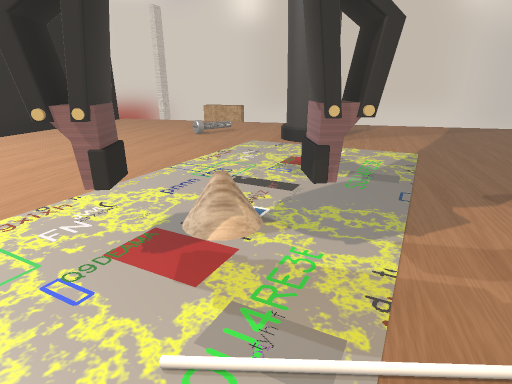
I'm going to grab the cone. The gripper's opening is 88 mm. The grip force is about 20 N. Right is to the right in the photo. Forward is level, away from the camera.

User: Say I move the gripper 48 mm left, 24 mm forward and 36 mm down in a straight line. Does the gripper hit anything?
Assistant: Yes.
